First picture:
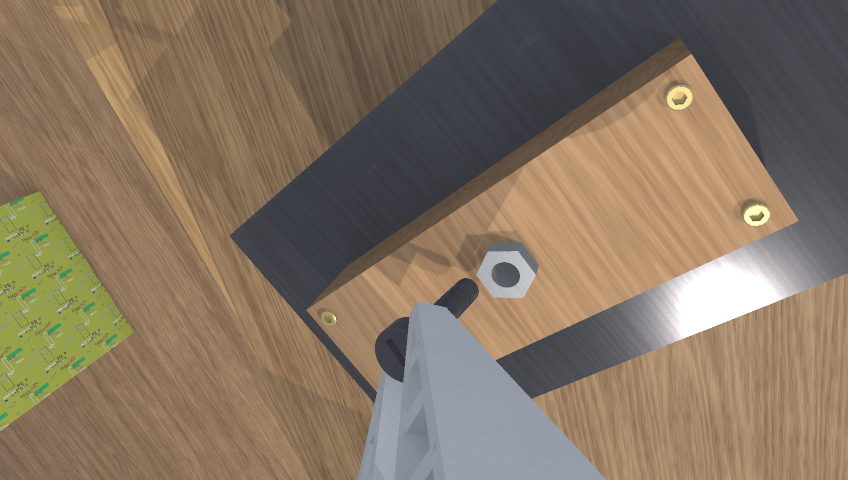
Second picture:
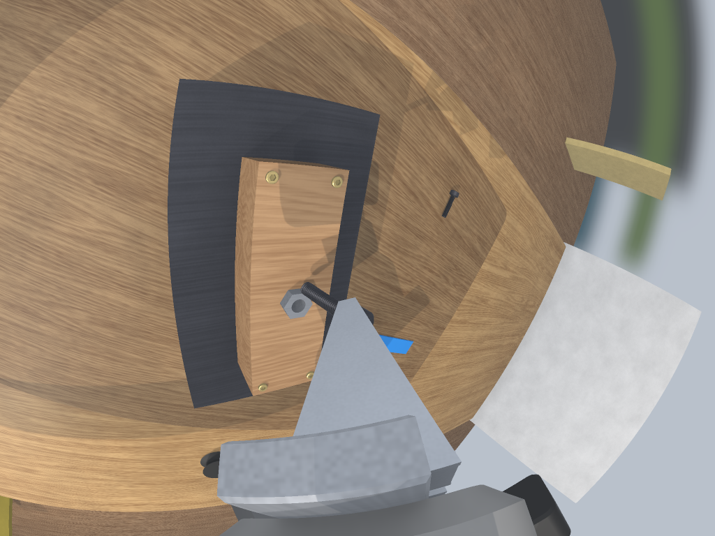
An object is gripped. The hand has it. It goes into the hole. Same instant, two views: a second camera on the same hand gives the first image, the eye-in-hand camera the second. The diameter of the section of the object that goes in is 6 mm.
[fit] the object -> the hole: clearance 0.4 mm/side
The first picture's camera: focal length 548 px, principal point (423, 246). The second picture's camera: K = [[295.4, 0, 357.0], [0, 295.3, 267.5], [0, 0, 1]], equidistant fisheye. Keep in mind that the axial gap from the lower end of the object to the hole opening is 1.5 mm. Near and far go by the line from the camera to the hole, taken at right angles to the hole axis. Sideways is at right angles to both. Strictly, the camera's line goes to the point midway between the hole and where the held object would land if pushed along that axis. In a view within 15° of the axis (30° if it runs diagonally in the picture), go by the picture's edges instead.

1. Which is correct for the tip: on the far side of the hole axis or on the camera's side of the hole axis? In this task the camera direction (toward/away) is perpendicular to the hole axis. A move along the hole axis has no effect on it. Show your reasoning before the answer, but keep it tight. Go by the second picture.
The second picture: tip at (306, 288), hole at (298, 306)
The first picture: tip at (467, 289), hole at (505, 275)
Let g be the gap along the axis, d the offset away from the second picture's camera, and s the offset to the right in the second picture
s ≈ 7.7 mm
In the second picture it looks -3.8 mm out along the axis: 0.64 g + 0.77 d - 0.04 s = -3.8
In the first picture it looks 6.4 mm out along the axis: 0.51 g - 0.86 d + 0.09 s = 6.4
Solving: g = 1.5 mm, d = -5.8 mm
So: Camera's side
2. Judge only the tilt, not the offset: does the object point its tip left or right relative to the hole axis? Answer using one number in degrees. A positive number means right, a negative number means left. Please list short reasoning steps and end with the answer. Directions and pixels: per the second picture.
Tip at (306, 288)
10 mm back along its center line: (320, 297)
If it were straight, that would be at (316, 299)
The difference has a component of 3.6 px right
At about 2.49 px/mm, that's 3.6 / 2.49 = 1.4 mm
Its back end leans asin(1.4 / 10) = 8° that way, so its tip points left
So: -8
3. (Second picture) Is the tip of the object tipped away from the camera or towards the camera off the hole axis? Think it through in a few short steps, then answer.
Tip at (306, 288)
10 mm back along its center line: (320, 297)
If it were straight, that would be at (316, 299)
The difference has a component of 1.9 px away from the camera
At about 1.88 px/mm, that's 1.9 / 1.88 = 1.0 mm
Its back end leans asin(1.0 / 10) = 6° that way, so its tip points towards the camera
So: Towards
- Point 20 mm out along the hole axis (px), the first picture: (486, 322)
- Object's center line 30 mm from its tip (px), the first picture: (410, 346)
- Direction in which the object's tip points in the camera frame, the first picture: [0.43, -0.30, 0.85]
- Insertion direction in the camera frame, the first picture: [0.31, -0.43, 0.85]
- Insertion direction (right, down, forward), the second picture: [-0.56, -0.39, 0.73]
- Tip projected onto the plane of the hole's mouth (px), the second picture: (304, 286)
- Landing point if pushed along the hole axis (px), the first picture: (469, 286)
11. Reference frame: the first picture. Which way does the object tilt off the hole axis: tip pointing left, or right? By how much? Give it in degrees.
Right, 9°
